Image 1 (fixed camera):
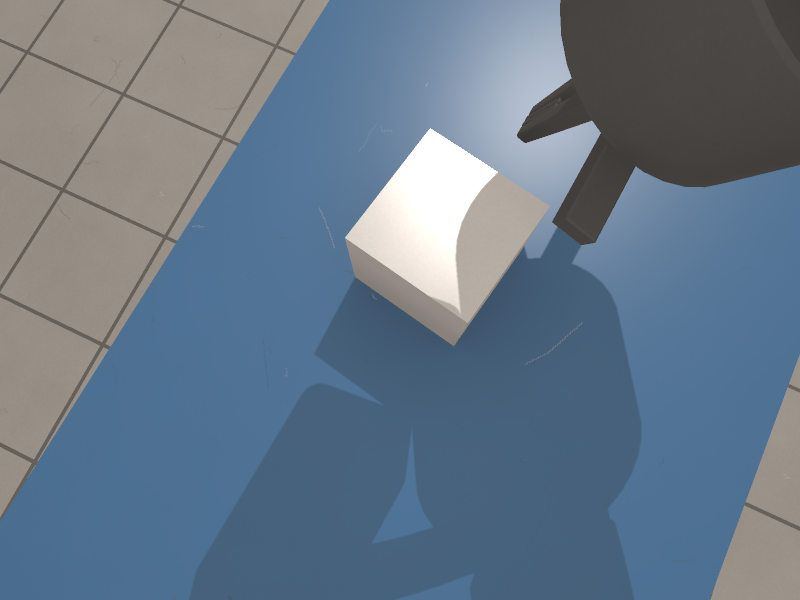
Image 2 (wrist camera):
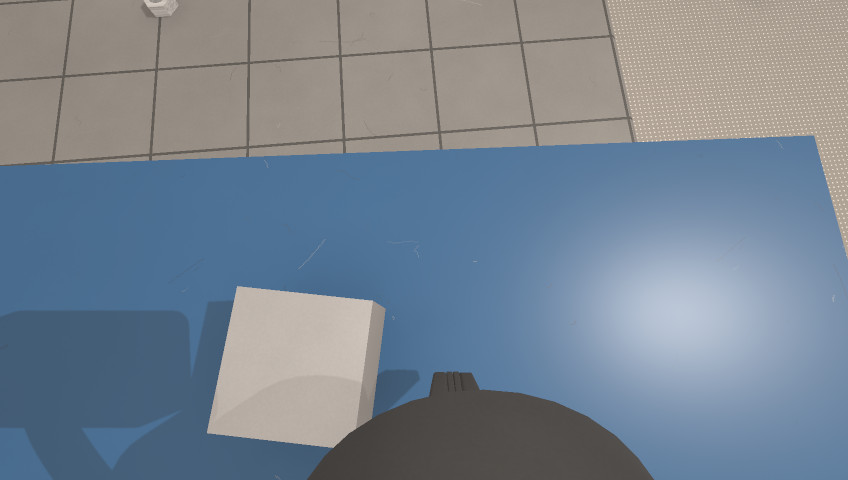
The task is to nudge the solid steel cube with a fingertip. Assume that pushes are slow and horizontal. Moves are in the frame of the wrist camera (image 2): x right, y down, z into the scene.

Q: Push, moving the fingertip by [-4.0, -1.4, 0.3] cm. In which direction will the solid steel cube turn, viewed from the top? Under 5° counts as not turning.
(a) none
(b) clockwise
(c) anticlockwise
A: c

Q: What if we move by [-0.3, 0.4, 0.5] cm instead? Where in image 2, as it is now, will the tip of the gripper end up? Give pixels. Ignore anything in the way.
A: [442, 383]
